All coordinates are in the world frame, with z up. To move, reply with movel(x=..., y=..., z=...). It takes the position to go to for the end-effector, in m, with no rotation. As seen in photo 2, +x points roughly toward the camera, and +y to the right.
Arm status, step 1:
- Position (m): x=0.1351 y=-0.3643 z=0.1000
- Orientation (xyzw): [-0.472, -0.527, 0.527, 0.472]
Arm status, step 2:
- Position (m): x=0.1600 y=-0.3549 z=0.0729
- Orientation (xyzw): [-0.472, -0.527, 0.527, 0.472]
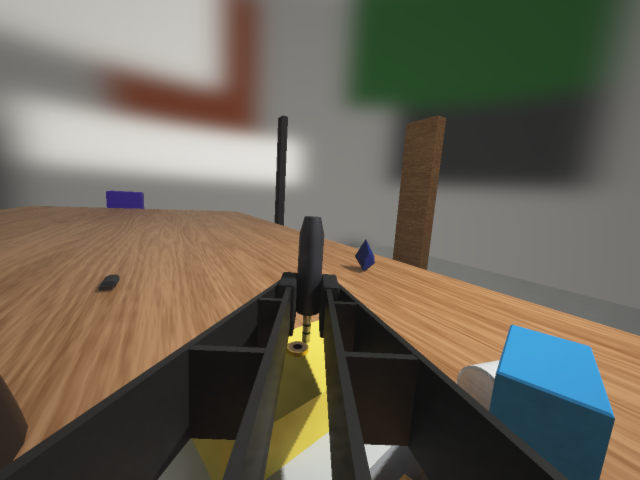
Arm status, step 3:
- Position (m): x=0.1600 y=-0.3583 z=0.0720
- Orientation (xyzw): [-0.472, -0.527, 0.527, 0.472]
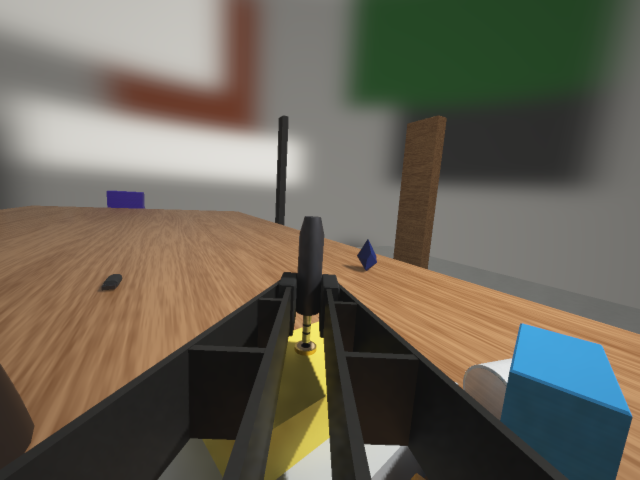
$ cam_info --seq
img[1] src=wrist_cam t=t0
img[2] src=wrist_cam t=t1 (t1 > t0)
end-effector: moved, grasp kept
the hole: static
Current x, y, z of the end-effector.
x=0.1600 y=-0.3583 z=0.0720
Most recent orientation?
[-0.472, -0.527, 0.527, 0.472]
